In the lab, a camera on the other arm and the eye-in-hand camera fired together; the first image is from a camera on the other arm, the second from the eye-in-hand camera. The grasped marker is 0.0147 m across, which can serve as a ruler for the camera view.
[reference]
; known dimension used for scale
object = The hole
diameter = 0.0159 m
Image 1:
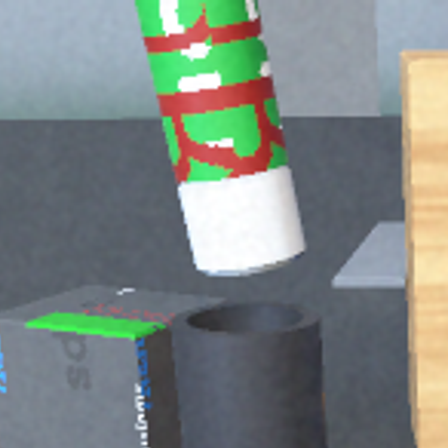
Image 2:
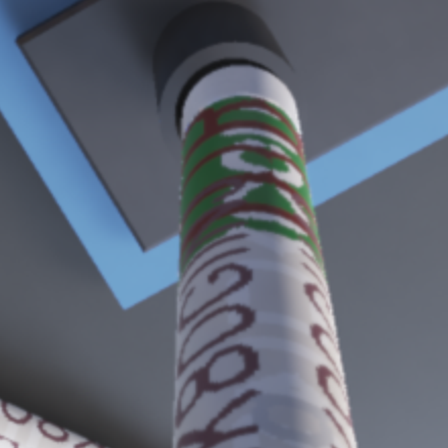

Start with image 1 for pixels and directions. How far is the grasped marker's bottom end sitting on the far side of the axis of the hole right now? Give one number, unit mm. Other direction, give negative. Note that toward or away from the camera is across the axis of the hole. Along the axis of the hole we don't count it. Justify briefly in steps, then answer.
Image 1: leading end at [252, 264], hole at [245, 318]
Image 2: leading end at [239, 116], hole at [233, 115]
Let g be the gap along the axis, d the offset away from image 1's camera, and s the offset to the right in image 1
s ≈ 1.5 mm
In image 1 it looks 6.9 mm out along the axis: 0.98 g + 0.22 d = 6.9
In image 2 it looks 0.7 mm across the axis (right is positive): -0.8 d + 0.59 s = 0.7
Solving: g = 7.0 mm, d = 0.2 mm
Answer: 0.2

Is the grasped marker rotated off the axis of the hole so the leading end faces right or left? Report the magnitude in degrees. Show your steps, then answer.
Leading end at [252, 264]
20 mm back along its center line: [218, 104]
If it were straight, that would be at [240, 102]
The difference has a component of 22.0 px left
At about 7.97 px/mm, that's 22.0 / 7.97 = 2.8 mm
Its rear end leans asin(2.8 / 20) = 8° that way, so its leading end points right
Answer: 8° right

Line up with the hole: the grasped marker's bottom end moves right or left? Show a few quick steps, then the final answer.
Leading end at [252, 264], hole at [245, 318]
Gap along the axis ≈ 7.0 mm
Pushed straight in, it lands at [256, 317]
Its miss has a component of 11.5 px right
Scale that way ≈ 7.47 px/mm
Offset = 11.5 / 7.47 = 1.5 mm
Answer: left
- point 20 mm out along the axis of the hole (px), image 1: [232, 161]
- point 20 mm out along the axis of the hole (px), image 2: [246, 154]
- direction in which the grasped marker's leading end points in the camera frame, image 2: [0.06, -0.38, 0.92]
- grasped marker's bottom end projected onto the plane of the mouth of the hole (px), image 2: [234, 104]
